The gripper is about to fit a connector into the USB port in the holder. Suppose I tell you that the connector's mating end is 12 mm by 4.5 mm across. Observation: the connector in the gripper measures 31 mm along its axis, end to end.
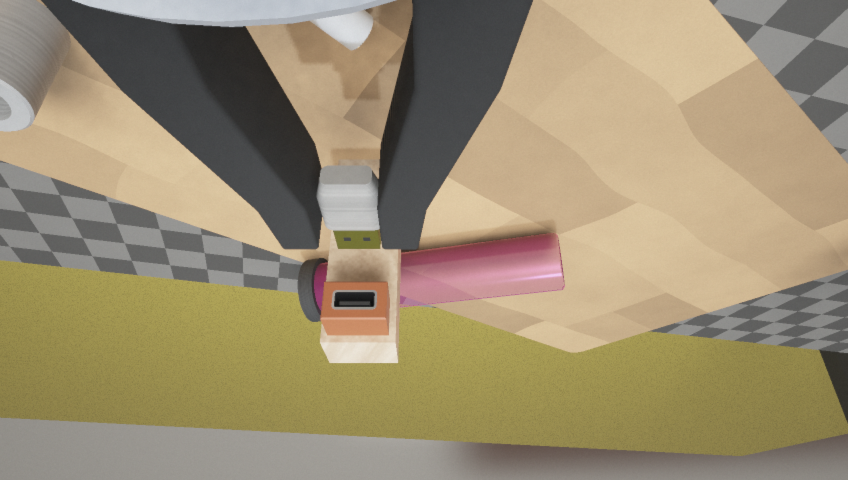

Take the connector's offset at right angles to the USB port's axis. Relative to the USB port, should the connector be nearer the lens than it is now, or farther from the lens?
Nearer
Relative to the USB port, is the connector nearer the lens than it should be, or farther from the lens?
Farther
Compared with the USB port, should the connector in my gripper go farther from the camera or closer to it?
It should go closer to the camera.
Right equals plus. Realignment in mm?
-5 mm
